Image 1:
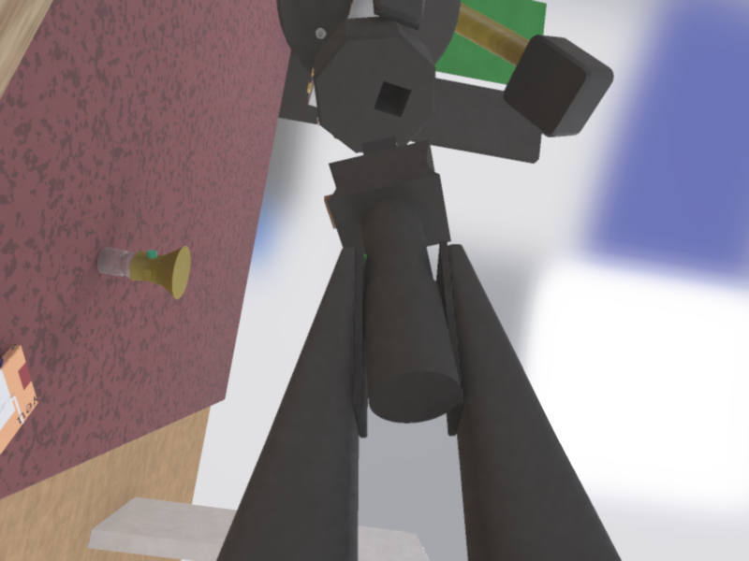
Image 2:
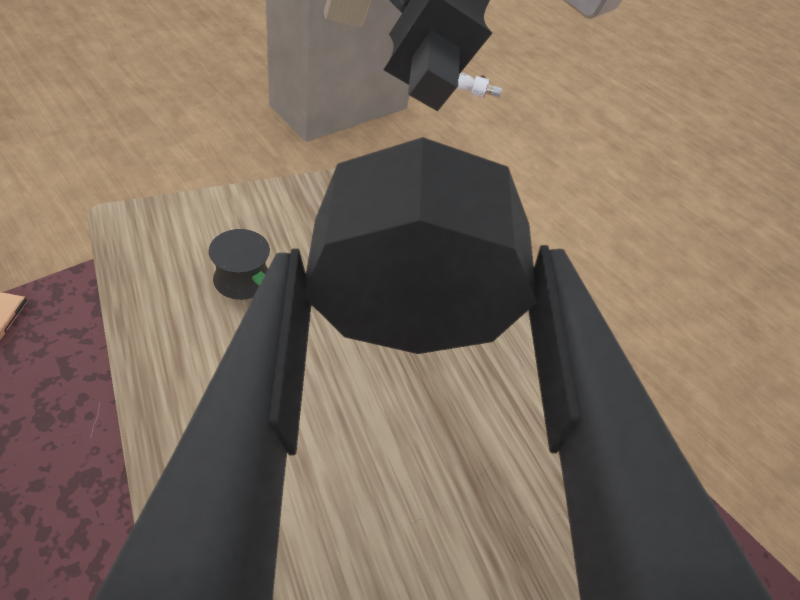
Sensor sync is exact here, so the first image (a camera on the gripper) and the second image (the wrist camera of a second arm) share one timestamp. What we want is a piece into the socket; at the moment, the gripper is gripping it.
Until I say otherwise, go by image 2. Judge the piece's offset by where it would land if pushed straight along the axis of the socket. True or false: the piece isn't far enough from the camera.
False
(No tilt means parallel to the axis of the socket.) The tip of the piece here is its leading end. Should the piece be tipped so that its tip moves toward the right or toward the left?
Its tip should move toward the right.
